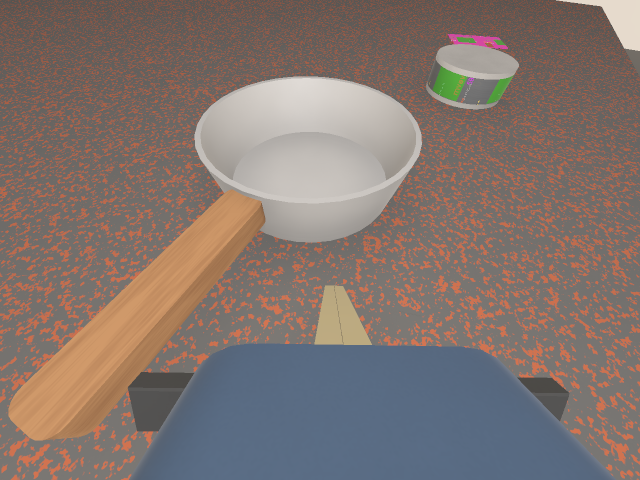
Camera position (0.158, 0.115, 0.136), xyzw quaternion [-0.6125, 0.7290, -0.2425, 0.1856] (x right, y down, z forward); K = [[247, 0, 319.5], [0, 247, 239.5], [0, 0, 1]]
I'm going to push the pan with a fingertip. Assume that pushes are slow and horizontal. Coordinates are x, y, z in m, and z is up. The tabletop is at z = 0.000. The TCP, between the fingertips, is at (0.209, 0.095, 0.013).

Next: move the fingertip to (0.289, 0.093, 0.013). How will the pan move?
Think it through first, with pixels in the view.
The push goes from (333, 291) to (313, 189).
In the view, it goes mostly up.
The center of mass is at (305, 166).
The push's line passes through the center of mass.
Pushing up, through the center of mass, slides it with almost no turn.
Answer: It slides along with almost no turn.

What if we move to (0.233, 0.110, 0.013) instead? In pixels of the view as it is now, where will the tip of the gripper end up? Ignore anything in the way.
(300, 258)

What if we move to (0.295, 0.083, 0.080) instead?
(331, 80)

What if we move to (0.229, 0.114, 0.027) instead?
(292, 250)
